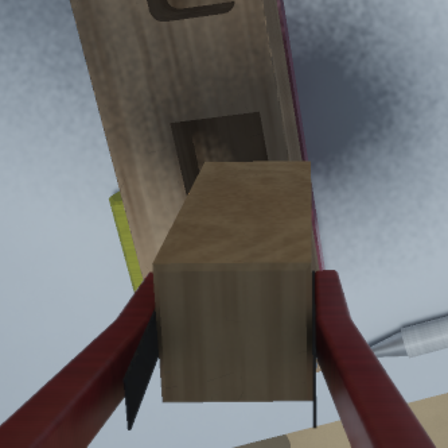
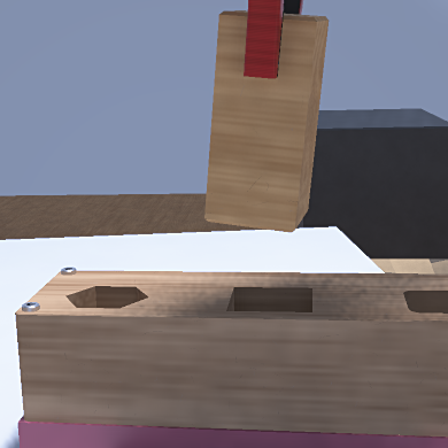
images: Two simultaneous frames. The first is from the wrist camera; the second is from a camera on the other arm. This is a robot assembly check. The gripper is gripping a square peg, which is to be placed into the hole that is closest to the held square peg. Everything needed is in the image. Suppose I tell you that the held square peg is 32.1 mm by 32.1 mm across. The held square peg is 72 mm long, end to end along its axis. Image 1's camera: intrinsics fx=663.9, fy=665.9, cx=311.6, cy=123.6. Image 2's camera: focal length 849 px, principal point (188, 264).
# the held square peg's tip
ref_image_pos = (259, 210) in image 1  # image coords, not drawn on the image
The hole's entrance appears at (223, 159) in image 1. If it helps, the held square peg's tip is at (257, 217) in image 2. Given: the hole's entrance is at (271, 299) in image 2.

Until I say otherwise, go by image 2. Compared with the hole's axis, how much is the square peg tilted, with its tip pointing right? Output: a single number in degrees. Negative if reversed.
-6
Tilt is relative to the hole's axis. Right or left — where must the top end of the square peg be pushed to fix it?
It must be pushed to the left.
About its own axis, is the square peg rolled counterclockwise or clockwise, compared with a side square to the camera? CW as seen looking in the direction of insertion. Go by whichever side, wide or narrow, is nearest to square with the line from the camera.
Clockwise
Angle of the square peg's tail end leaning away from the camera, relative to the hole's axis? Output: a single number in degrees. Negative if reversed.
-3
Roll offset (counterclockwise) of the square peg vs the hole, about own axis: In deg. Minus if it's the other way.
-8
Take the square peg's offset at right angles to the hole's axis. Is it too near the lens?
Yes
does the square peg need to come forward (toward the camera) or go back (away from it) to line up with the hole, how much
back, 16.2 mm
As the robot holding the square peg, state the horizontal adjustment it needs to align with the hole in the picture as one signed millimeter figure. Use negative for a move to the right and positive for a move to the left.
-4.9 mm
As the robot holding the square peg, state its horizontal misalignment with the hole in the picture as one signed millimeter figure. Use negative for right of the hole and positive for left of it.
+4.9 mm
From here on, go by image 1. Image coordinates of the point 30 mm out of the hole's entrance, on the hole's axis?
(208, 196)
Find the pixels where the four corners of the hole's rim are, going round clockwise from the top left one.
(170, 123), (259, 111), (274, 194), (188, 204)
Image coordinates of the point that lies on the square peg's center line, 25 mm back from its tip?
(252, 243)
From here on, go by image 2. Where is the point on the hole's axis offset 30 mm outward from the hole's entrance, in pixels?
(270, 224)
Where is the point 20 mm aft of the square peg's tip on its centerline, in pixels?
(262, 163)
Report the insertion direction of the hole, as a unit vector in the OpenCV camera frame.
[0.03, 0.97, 0.25]
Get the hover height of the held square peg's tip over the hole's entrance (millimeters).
36.2
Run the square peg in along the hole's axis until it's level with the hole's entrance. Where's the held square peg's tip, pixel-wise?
(258, 311)
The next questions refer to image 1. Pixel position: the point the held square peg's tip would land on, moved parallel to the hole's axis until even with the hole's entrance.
(269, 163)
